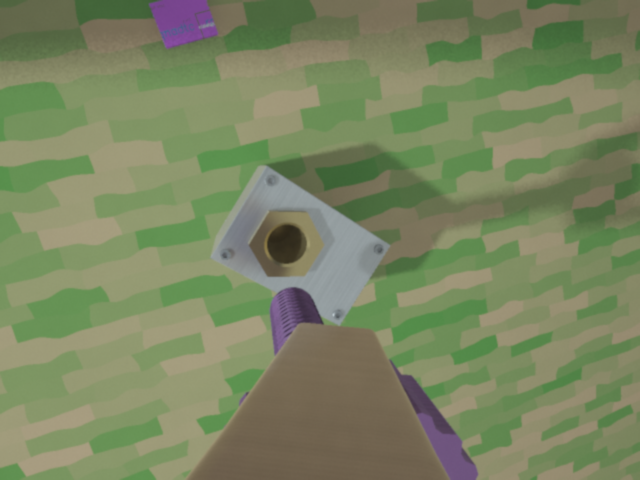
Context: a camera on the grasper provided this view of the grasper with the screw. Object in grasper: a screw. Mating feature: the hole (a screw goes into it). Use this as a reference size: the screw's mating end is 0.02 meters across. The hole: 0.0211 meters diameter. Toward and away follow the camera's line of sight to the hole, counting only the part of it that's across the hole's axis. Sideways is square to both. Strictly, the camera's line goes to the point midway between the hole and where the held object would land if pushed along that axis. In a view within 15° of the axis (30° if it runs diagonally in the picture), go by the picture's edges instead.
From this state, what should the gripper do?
Swing the screw's back end 3° right, pivoting on its leading end. Shift the screw 11.5 mm right and 17.4 mm toward the camera. Then guide it straight in.

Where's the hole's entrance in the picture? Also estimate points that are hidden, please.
(287, 244)

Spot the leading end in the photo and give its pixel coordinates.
(292, 307)

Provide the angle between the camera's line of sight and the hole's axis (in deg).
15°

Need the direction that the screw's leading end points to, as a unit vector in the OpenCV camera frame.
[-0.18, -0.20, 0.96]

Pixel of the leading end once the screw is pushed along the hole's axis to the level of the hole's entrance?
(282, 283)

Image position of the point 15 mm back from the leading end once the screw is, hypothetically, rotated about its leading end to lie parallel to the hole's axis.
(297, 321)
